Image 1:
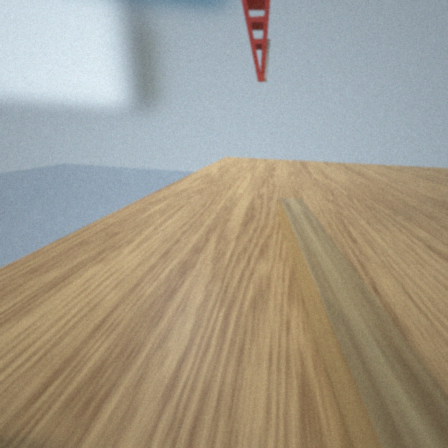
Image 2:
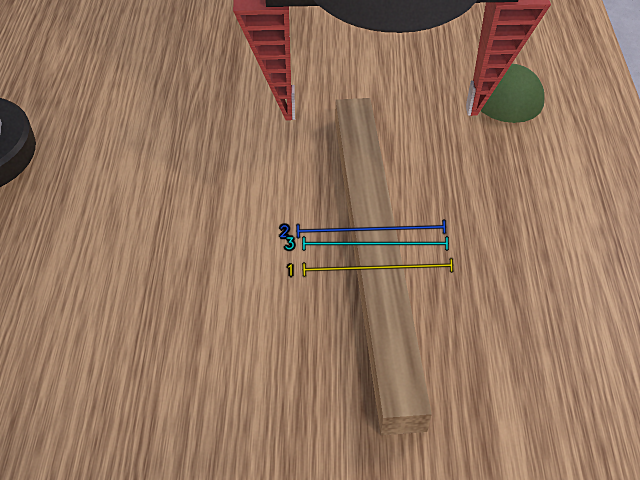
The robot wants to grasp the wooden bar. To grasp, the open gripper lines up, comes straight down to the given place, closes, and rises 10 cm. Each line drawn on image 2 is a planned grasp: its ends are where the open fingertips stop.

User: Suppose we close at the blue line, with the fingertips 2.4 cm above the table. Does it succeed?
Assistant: No.

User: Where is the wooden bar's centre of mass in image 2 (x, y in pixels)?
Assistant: [374, 241]
